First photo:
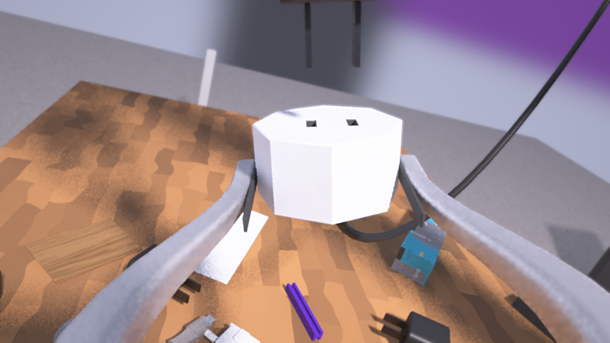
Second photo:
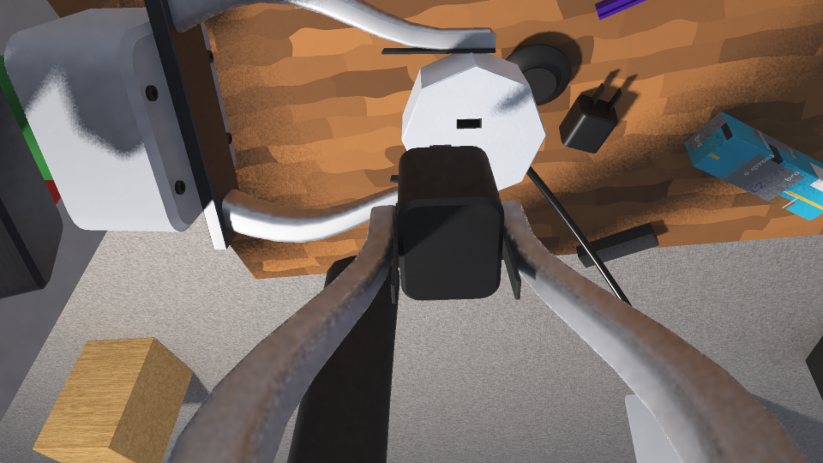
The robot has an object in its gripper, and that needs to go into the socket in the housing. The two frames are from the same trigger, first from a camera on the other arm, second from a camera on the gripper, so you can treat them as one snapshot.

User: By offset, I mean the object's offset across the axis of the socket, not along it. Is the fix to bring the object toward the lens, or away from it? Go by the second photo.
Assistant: Away from the lens, 1.9 mm.
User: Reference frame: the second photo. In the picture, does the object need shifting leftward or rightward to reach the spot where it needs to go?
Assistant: It needs shifting rightward.
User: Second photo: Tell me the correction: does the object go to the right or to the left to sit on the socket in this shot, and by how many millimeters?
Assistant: To the right, 9.9 millimeters
